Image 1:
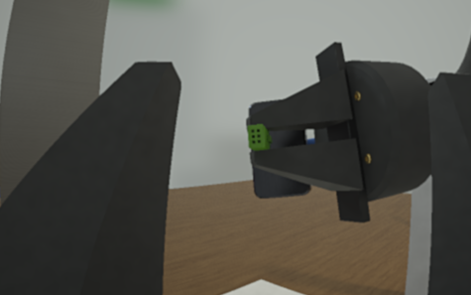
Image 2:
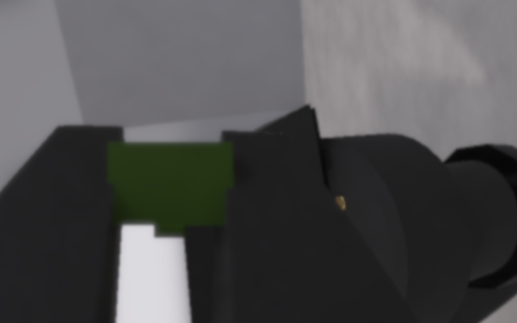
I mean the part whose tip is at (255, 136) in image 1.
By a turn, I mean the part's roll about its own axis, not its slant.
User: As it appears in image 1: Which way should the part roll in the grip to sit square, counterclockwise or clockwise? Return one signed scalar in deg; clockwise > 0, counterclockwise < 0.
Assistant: -2
